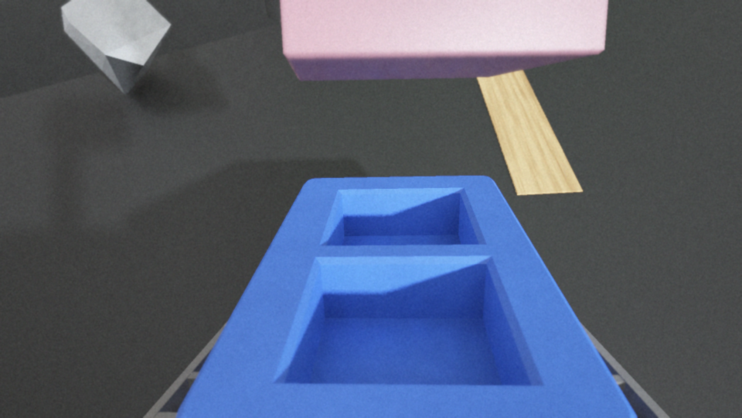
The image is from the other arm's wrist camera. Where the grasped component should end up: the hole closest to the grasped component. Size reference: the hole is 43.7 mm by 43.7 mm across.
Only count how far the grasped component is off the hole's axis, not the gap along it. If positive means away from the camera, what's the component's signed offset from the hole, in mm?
-3.3 mm

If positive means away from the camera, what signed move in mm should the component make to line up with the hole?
+3.3 mm

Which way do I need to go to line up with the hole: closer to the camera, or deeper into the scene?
Deeper into the scene.

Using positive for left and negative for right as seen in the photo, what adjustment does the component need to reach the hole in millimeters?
+2.5 mm

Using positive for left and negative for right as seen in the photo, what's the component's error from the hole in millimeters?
-2.5 mm

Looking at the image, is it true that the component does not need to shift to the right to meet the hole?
Yes

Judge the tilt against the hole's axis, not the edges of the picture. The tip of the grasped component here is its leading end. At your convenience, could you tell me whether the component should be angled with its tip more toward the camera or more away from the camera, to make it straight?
Away
